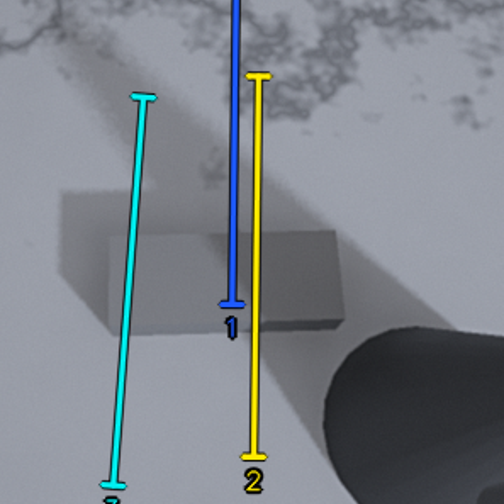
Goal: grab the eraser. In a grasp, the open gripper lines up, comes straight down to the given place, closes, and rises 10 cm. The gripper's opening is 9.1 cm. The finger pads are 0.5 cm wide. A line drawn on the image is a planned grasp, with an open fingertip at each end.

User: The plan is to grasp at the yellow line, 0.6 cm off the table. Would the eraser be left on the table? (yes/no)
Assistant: no
